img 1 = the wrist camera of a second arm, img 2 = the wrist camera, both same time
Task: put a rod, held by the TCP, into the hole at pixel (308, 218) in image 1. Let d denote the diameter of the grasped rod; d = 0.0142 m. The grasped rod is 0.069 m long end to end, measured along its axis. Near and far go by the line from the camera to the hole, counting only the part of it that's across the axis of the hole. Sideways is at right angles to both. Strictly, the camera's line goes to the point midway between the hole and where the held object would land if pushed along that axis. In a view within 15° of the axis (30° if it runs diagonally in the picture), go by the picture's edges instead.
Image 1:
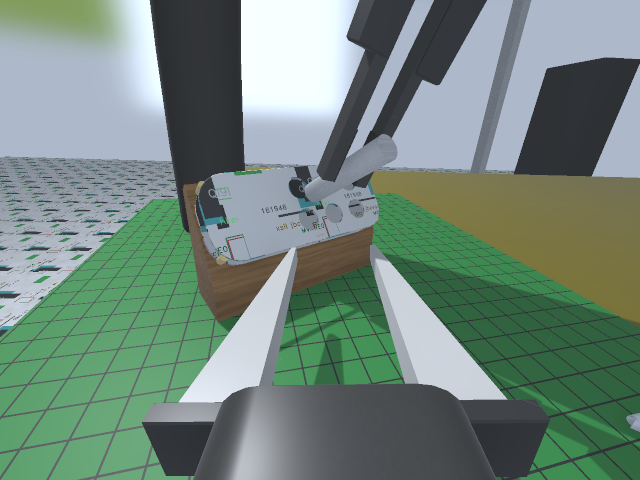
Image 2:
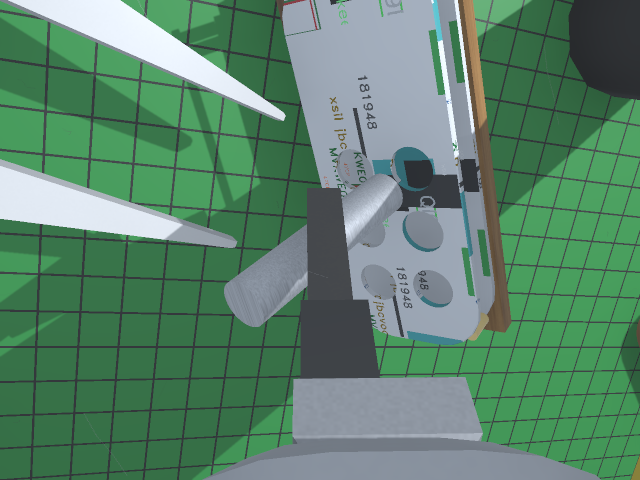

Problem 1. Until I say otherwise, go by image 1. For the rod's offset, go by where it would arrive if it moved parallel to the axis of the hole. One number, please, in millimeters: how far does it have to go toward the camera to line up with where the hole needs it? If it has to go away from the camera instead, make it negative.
+11 mm
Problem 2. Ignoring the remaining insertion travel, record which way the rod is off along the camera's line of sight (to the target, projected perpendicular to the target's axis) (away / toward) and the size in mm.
Away, 11 mm
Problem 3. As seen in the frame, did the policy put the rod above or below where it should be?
Above
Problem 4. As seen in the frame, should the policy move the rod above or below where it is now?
Below
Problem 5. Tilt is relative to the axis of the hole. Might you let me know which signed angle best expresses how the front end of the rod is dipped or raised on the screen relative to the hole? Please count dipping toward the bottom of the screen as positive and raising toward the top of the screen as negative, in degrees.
-4°
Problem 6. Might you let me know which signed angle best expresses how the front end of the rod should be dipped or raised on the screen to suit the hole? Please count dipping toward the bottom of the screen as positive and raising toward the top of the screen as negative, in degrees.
+4°
